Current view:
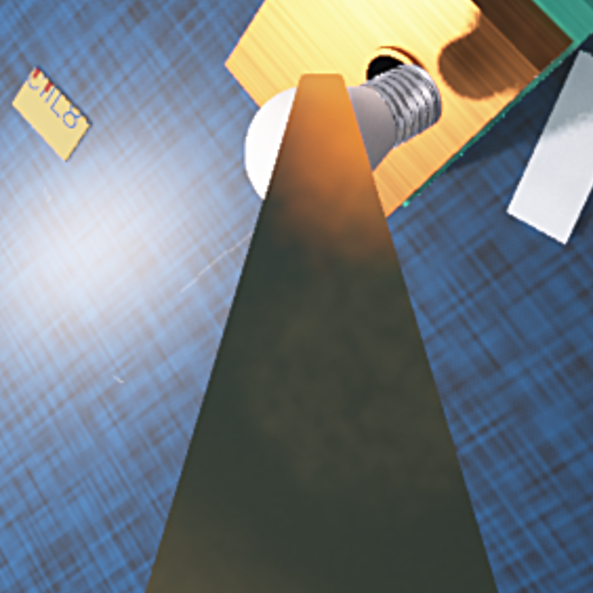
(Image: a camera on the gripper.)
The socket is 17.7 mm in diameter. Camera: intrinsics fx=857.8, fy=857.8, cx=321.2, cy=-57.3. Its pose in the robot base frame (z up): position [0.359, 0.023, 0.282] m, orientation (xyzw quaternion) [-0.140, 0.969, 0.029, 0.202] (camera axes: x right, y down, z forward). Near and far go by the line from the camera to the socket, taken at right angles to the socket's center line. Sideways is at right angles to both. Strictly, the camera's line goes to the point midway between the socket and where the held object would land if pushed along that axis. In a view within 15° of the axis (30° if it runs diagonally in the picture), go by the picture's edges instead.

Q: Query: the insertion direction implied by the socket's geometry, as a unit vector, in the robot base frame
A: [-0.19, -0.36, -0.91]

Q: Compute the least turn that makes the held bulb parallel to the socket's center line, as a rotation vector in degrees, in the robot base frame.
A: [0, -8, 3]

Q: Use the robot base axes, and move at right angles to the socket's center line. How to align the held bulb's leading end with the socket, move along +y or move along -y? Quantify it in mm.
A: 7.0 mm +y

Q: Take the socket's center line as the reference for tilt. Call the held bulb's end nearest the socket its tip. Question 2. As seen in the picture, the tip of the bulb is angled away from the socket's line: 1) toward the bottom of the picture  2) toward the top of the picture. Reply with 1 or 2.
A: 1

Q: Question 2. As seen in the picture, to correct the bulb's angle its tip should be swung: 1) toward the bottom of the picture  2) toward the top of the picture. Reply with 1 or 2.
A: 2

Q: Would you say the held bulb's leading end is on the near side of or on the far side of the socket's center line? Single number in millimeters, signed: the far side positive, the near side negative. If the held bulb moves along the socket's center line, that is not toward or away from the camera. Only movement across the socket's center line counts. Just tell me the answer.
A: -14.2

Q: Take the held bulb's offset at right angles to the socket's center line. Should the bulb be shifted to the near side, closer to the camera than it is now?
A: No

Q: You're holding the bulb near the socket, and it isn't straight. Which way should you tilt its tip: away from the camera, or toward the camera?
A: away

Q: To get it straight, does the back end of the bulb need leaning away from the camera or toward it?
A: Toward the camera

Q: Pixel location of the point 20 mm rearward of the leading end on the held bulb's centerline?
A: (360, 125)

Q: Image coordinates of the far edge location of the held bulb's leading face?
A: (401, 107)

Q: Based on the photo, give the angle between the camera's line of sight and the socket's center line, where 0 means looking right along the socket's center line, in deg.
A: 44

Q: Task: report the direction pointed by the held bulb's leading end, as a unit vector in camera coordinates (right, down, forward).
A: [0.74, -0.24, 0.63]

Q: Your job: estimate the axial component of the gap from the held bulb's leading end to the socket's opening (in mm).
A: 9.3

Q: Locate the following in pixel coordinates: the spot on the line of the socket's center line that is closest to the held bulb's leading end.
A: (372, 100)

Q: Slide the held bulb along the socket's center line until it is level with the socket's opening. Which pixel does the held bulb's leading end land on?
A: (438, 79)
